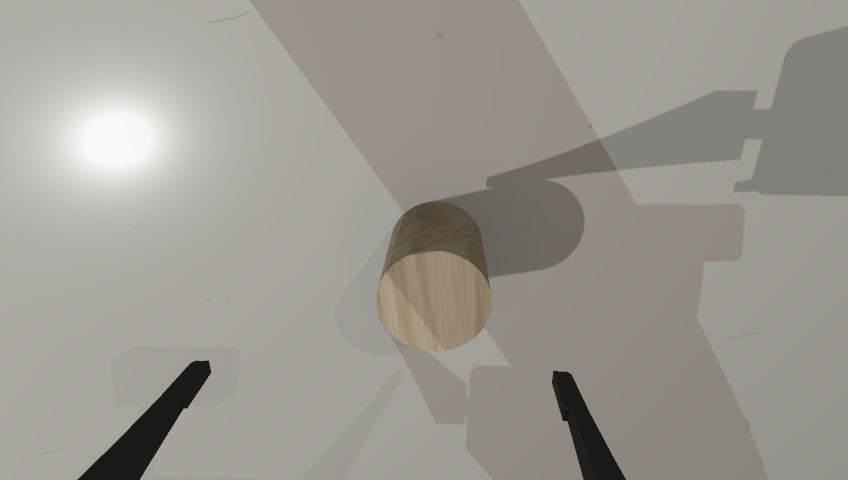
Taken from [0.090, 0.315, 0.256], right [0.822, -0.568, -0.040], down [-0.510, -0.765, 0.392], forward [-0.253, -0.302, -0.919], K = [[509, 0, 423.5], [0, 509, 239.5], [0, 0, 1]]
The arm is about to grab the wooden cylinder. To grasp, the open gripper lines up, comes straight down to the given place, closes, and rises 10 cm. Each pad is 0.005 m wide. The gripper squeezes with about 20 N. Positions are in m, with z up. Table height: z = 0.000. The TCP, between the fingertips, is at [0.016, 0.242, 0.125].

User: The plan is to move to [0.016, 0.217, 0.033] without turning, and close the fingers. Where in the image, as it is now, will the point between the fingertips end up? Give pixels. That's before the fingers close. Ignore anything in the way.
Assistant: [431, 290]

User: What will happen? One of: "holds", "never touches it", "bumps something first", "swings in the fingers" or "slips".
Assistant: holds
